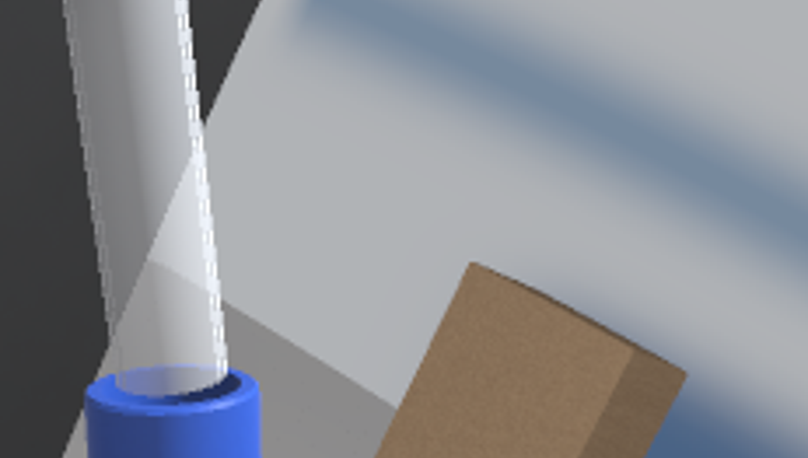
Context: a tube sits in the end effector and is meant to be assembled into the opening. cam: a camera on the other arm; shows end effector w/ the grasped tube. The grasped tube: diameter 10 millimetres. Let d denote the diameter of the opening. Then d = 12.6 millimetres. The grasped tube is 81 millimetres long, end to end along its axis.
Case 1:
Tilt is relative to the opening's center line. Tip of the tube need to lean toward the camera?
Yes
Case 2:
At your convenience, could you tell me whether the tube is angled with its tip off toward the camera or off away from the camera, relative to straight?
Away
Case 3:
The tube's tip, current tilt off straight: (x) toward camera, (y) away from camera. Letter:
y
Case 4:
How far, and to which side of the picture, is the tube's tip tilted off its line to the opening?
4.0° to the right
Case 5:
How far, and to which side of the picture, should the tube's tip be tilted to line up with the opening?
4.0° to the left
